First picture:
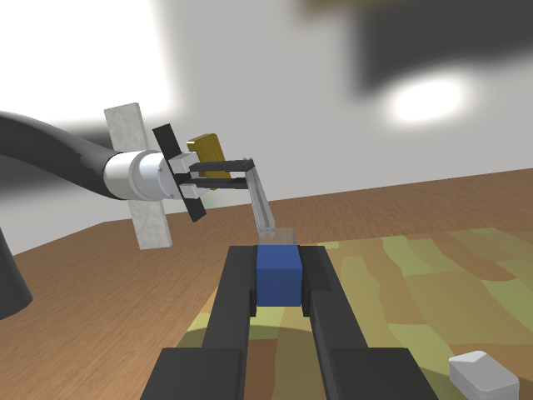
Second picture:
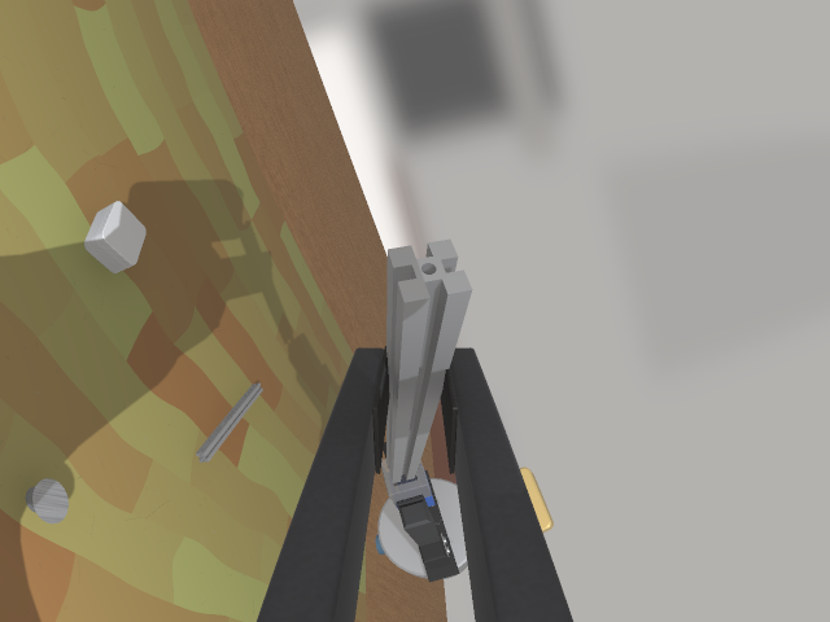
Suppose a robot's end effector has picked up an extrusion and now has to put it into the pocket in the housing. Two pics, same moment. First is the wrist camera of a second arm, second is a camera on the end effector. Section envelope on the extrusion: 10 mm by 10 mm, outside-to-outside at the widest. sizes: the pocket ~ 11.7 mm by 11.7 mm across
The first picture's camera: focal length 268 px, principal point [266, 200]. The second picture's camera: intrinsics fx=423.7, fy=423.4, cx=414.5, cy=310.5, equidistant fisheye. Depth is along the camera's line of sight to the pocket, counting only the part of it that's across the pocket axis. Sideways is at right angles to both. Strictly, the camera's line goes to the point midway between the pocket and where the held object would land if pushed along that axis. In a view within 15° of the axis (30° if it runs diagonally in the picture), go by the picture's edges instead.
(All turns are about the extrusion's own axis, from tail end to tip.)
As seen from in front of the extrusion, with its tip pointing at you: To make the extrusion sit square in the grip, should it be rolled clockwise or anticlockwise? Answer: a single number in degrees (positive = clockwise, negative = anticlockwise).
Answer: -15
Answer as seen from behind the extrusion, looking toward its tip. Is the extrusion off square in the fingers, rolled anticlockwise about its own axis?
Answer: Yes
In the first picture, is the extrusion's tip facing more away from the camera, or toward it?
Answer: Toward
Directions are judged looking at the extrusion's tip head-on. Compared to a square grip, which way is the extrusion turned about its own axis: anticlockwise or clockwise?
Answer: Clockwise
